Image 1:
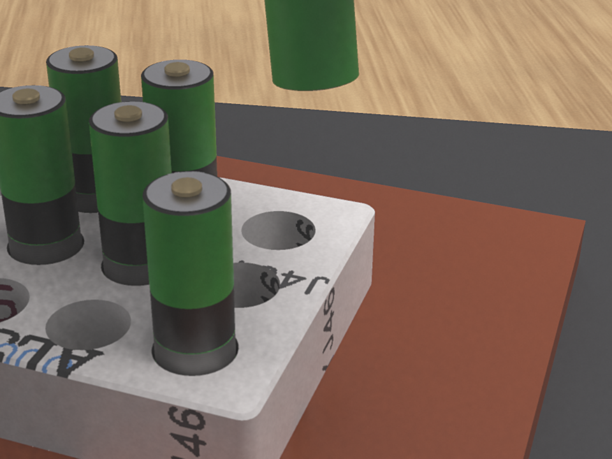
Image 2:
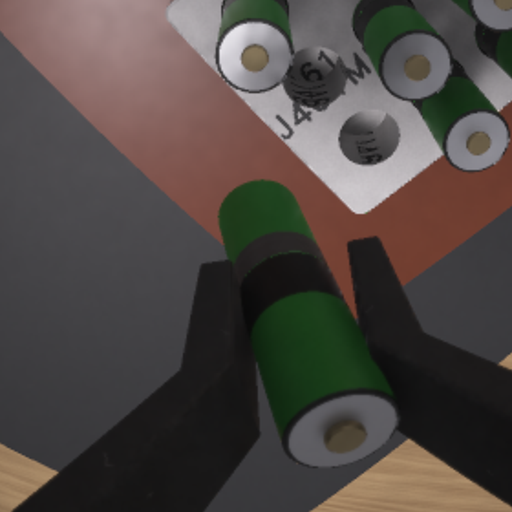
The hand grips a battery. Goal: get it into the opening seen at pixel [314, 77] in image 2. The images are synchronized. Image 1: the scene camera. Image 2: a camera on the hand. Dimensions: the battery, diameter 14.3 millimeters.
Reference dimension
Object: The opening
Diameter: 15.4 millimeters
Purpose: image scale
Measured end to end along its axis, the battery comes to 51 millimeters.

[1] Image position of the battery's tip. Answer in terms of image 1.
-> (315, 79)
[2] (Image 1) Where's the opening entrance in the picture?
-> (240, 284)
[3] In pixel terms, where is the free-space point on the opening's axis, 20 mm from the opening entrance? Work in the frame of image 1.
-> (237, 194)
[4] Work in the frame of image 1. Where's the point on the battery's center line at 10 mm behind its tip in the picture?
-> (310, 19)
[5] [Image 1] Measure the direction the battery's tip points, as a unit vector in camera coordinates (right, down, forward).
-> [0.09, 0.91, 0.40]
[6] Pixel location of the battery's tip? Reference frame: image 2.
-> (258, 214)
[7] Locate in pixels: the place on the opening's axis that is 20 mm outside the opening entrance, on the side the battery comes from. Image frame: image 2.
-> (322, 111)
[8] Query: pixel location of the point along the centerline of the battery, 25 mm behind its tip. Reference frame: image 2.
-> (291, 303)
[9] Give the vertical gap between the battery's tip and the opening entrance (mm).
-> 46
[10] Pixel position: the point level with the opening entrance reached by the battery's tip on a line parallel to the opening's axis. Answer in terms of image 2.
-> (256, 110)
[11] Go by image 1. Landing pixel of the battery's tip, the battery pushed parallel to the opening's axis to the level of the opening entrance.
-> (312, 309)
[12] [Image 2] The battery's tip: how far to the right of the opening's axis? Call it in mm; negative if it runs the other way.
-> -15
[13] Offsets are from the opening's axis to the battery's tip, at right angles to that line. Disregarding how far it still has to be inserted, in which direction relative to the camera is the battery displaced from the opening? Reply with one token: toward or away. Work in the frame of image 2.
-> away
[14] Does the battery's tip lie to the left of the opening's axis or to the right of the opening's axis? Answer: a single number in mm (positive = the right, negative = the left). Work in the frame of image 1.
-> 14
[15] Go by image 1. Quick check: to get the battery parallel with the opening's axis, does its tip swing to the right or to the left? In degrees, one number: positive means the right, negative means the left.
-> -5
